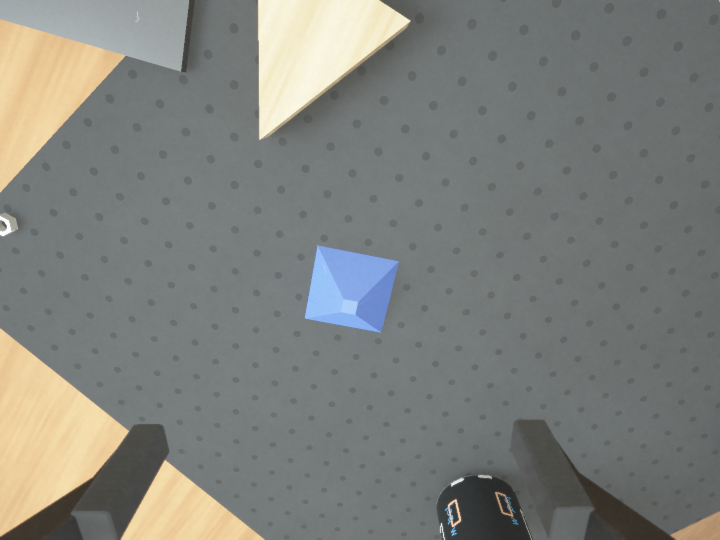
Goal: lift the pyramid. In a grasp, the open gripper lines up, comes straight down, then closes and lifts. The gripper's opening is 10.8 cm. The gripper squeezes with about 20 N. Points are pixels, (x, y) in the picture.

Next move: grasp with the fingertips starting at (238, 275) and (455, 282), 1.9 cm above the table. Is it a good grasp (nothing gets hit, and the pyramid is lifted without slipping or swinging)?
No
